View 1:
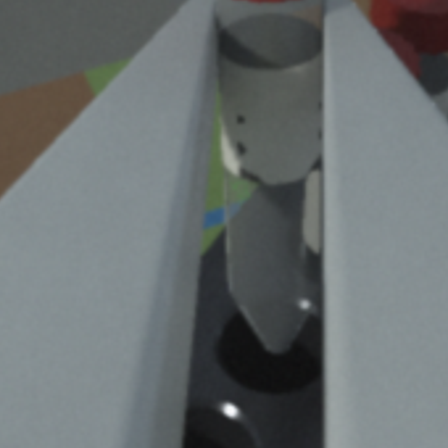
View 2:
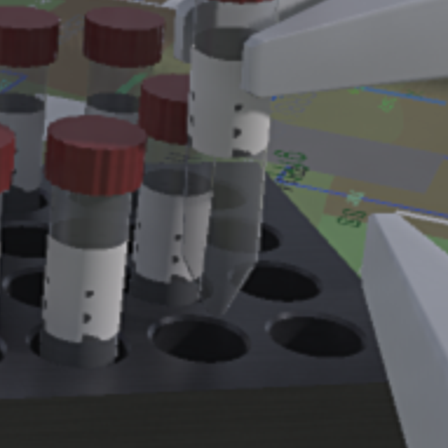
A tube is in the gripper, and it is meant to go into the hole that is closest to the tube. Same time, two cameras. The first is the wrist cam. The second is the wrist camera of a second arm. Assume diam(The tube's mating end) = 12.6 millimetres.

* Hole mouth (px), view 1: [275, 342]
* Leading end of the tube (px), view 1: [277, 345]
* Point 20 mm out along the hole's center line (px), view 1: [280, 247]
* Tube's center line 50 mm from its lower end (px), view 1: [270, 34]
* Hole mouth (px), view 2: [199, 338]
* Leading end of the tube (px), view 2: [215, 311]
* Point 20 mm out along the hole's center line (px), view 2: [213, 229]
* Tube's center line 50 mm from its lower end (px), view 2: [234, 38]
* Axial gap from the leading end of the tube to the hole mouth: 4.0 mm
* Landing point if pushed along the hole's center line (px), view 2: [213, 332]
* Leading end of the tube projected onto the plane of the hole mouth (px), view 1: [276, 363]

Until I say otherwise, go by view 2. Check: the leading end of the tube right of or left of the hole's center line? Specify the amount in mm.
Right, 2.1 mm

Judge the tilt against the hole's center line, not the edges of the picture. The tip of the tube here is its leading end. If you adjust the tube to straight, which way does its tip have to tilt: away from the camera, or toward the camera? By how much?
Toward the camera, 8.2 degrees

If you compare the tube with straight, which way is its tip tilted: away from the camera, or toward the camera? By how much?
Away from the camera, 8.2 degrees

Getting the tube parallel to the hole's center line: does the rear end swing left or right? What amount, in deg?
Right, 2.9 deg

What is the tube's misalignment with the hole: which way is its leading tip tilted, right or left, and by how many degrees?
Right, 2.9 degrees

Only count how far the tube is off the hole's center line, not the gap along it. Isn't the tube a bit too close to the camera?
No

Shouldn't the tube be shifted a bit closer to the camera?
Yes

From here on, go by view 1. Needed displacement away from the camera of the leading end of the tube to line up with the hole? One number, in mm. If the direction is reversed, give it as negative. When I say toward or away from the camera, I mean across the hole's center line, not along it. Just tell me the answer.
3.5
